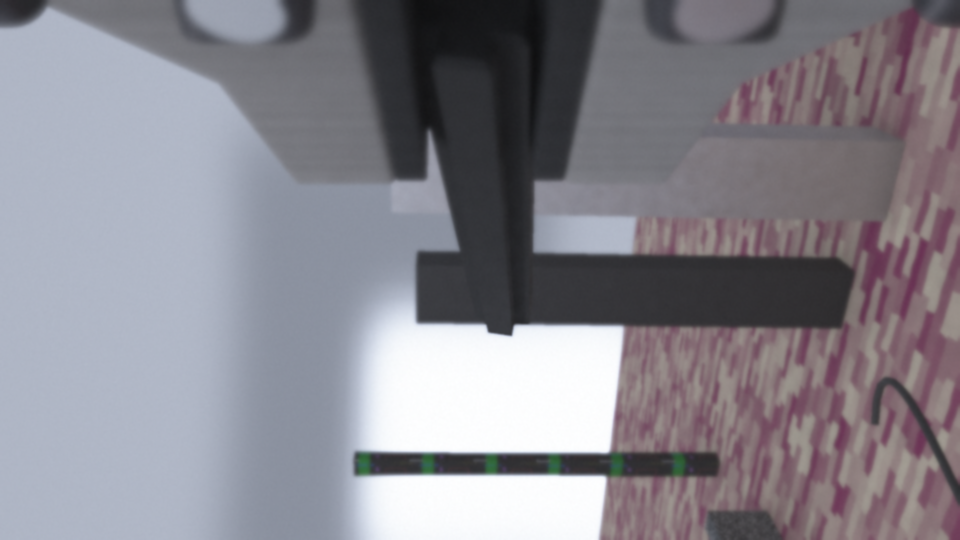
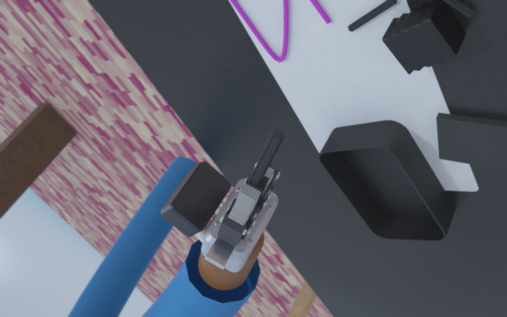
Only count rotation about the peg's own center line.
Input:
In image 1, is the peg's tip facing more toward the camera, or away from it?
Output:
Away

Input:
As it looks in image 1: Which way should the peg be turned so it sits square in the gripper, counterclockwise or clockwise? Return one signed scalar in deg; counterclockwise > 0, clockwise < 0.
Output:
10

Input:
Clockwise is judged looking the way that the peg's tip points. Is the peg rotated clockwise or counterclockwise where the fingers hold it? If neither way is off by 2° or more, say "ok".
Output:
Clockwise

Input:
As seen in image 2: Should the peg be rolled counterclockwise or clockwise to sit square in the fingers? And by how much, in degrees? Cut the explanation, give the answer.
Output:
Clockwise, 10°
